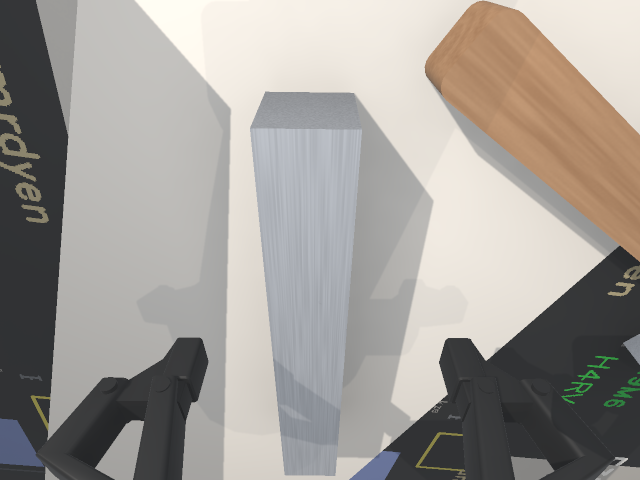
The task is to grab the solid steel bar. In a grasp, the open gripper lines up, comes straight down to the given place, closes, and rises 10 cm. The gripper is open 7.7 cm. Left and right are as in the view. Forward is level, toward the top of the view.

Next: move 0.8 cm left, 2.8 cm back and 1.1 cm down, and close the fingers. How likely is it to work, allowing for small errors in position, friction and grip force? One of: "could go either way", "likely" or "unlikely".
unlikely

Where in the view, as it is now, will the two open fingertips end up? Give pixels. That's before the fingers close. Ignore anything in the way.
[204, 371] and [400, 372]

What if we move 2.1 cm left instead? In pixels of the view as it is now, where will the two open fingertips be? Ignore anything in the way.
[142, 349] and [377, 350]

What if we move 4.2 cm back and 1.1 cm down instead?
[230, 390] and [416, 391]

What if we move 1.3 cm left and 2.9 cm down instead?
[190, 288] and [389, 288]

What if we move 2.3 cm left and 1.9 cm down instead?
[156, 306] and [365, 306]
